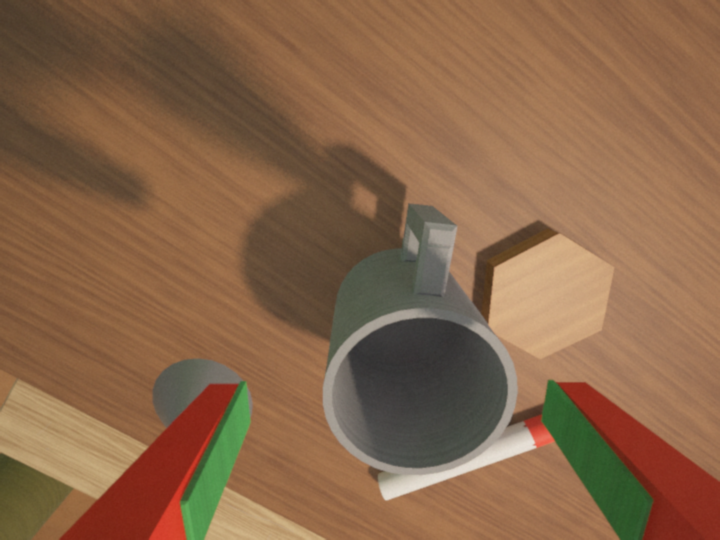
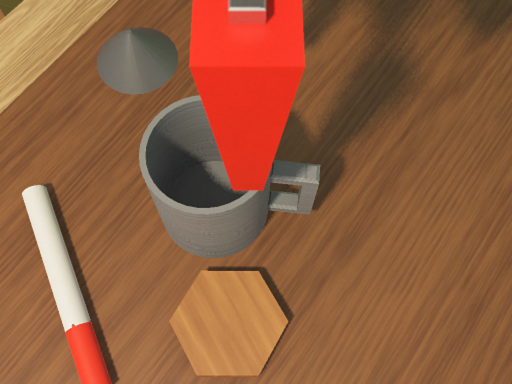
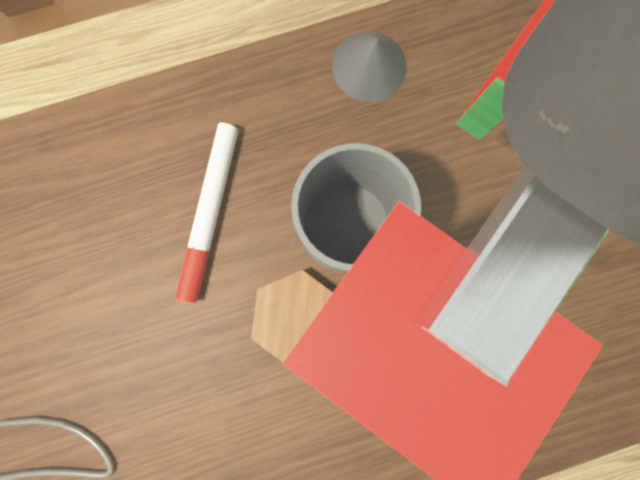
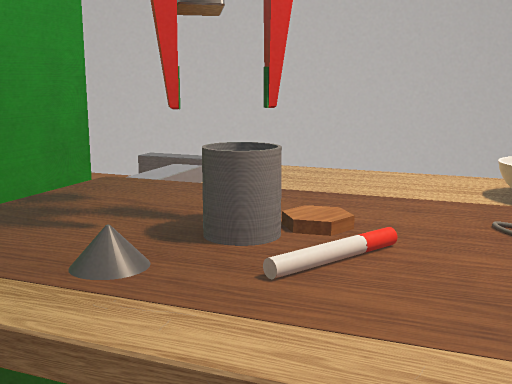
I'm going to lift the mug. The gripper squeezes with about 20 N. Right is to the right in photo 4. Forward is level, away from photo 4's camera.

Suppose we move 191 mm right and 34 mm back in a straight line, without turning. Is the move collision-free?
Yes.
